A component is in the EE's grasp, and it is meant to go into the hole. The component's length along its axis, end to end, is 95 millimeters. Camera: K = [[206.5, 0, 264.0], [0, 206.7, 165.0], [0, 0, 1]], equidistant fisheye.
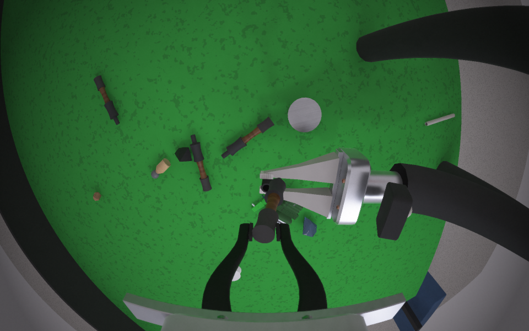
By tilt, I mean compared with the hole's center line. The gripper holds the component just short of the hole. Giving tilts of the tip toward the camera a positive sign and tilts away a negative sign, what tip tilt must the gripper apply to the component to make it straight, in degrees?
+2.1°
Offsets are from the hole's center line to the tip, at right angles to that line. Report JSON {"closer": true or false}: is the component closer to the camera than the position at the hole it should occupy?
{"closer": true}
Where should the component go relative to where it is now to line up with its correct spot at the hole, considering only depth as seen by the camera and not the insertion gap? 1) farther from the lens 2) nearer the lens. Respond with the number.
1
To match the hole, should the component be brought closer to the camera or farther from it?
Farther
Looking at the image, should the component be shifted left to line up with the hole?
Yes
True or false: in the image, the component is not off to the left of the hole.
True
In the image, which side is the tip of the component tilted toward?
Right
